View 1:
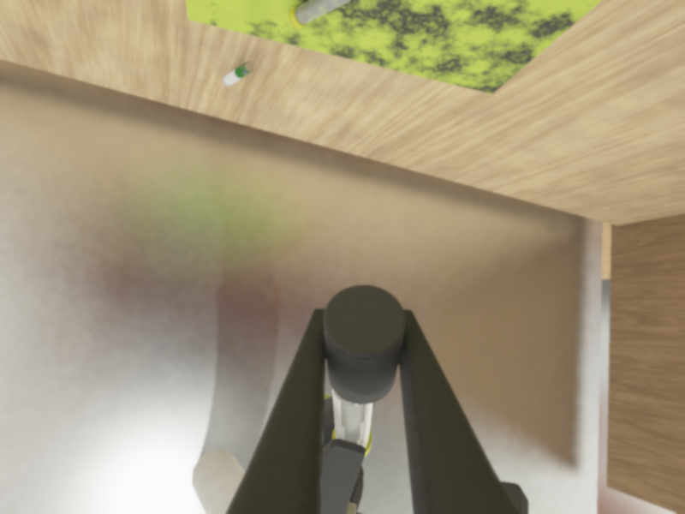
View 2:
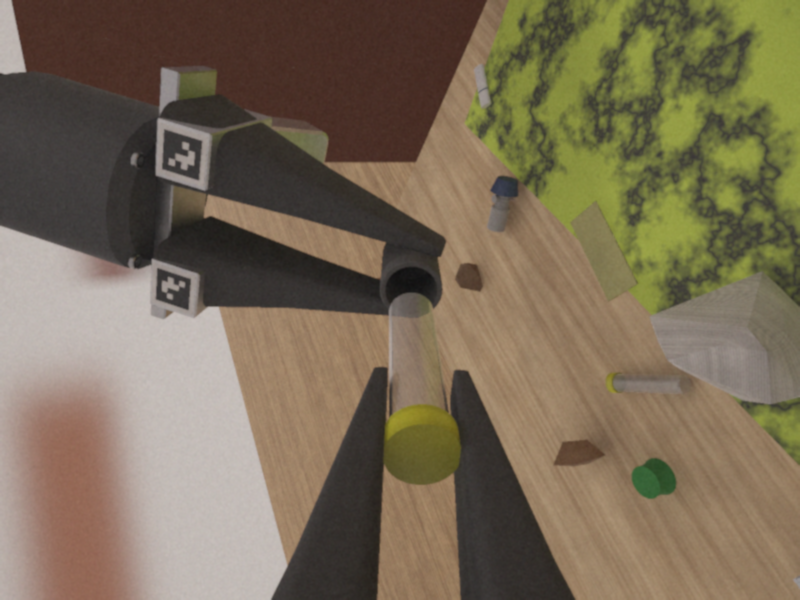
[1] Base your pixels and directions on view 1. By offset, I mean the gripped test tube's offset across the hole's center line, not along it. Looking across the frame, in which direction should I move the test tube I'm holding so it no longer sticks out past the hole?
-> To the right.

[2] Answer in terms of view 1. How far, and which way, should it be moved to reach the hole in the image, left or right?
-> 2.4 mm right
